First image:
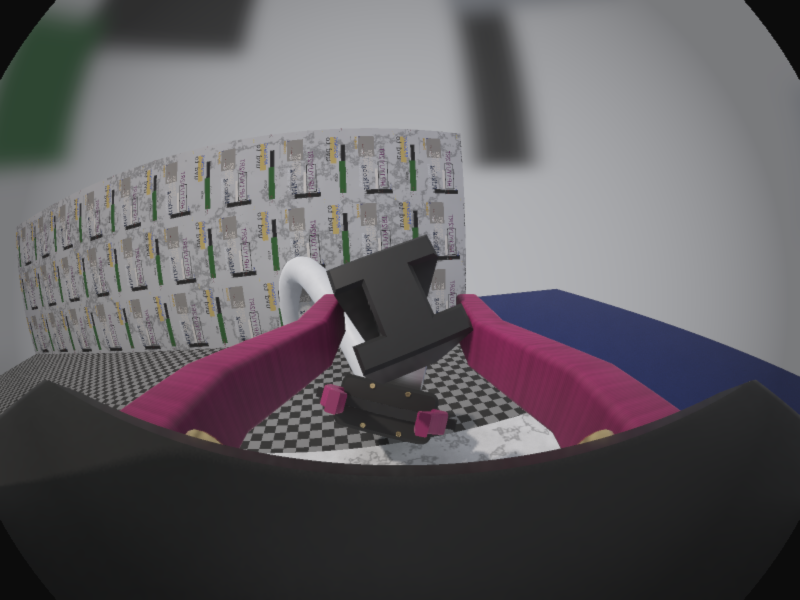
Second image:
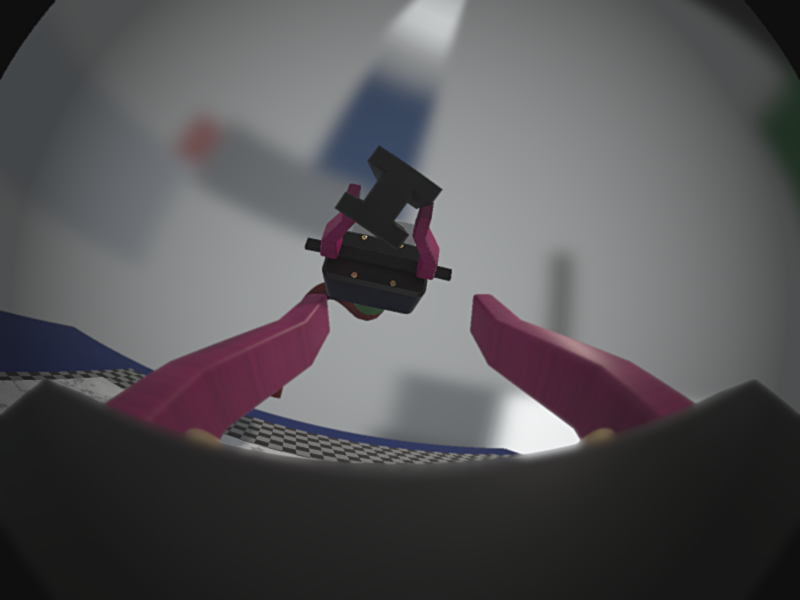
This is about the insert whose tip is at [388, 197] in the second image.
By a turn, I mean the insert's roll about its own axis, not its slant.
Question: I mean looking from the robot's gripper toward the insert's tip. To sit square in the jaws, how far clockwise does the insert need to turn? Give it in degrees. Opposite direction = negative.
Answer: 22
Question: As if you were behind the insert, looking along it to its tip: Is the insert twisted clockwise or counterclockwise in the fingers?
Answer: counterclockwise
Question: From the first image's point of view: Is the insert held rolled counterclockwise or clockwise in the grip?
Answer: counterclockwise
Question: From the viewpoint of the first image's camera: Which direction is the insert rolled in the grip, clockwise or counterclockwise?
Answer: counterclockwise
